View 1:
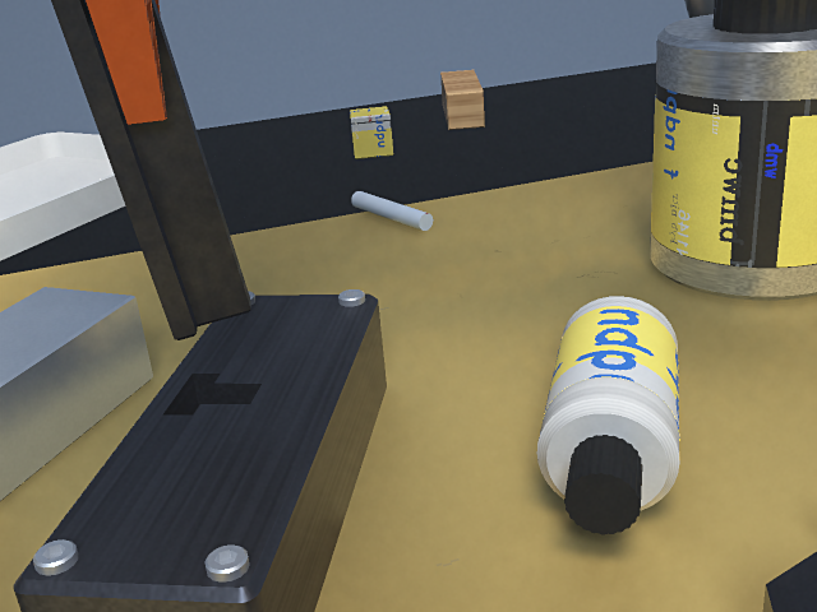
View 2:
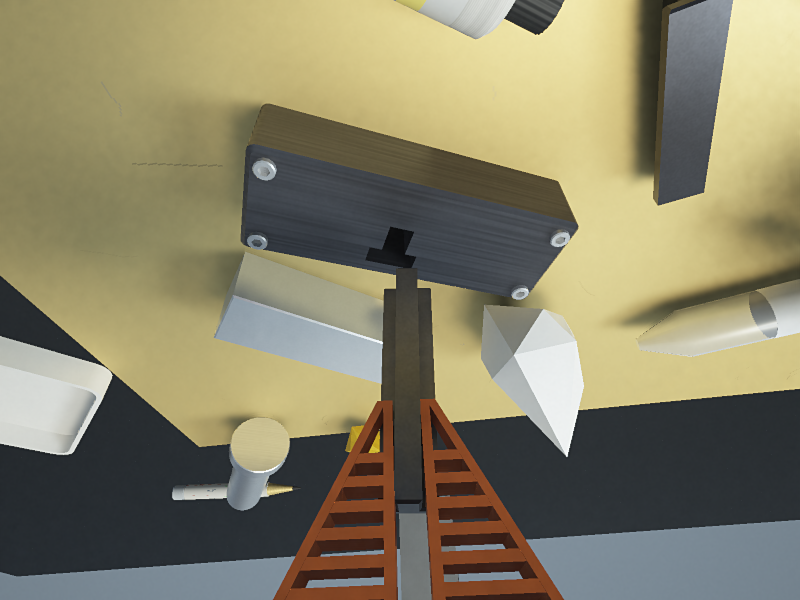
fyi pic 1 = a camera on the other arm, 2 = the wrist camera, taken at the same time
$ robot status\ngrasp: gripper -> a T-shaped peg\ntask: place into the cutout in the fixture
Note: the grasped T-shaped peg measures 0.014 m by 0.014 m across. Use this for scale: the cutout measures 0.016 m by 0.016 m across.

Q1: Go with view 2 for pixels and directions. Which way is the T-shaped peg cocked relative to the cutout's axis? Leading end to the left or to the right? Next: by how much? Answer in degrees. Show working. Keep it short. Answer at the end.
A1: Leading end at (407, 281)
50 mm back along its center line: (408, 454)
If it were straight, that would be at (416, 443)
The difference has a component of 8.5 px to the left
At about 4.39 px/mm, that's 8.5 / 4.39 = 1.9 mm
Its rear end leans asin(1.9 / 50) = 2° that way, so its leading end points to the right
So: Right, 2°
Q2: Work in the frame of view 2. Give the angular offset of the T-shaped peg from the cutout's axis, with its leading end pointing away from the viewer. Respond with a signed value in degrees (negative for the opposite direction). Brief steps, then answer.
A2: Leading end at (407, 281)
50 mm back along its center line: (408, 454)
If it were straight, that would be at (416, 443)
The difference has a component of 12.5 px away from the viewer
At about 1.82 px/mm, that's 12.5 / 1.82 = 6.9 mm
Its rear end leans asin(6.9 / 50) = 8° that way, so its leading end points toward the viewer
So: -8
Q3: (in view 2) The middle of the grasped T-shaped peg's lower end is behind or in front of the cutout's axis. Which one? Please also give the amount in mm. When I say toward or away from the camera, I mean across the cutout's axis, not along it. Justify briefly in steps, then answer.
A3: View 2: leading end at (407, 281), cutout at (395, 247)
View 1: leading end at (214, 317), cutout at (216, 393)
Let g be the gap along the axis, d the offset away from view 2's camera, and s the offset to the right in view 2
s ≈ 3.2 mm
In view 2 it looks 9.9 mm out along the axis: 0.67 g + 0.74 d - 0.01 s = 9.9
In view 1 it looks 2.2 mm across the axis (right is positive): -1.0 d - 0.08 s = 2.2
Solving: g = 17.5 mm, d = -2.5 mm
So: In front, 2.5 mm
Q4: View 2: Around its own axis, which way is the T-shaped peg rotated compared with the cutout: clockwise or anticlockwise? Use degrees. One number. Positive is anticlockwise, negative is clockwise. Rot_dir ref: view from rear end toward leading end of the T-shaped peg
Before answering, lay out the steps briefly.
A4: Across its leading end, its midline runs from (385, 281) to (428, 280)
Matched to the cutout, that would run from (386, 277) to (427, 284)
So it's rolled about 19° anticlockwise
So: 19
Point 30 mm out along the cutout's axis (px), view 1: (189, 250)
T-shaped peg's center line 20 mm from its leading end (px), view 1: (180, 216)
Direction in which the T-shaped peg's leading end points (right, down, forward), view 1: [0.22, 0.89, 0.40]
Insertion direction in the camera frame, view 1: [0.08, 0.91, 0.42]
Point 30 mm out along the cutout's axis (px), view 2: (397, 319)
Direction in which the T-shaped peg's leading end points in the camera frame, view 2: [0.00, -0.83, 0.55]
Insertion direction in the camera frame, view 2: [-0.03, -0.75, 0.66]
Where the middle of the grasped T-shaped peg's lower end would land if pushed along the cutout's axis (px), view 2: (404, 241)
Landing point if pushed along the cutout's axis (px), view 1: (229, 399)
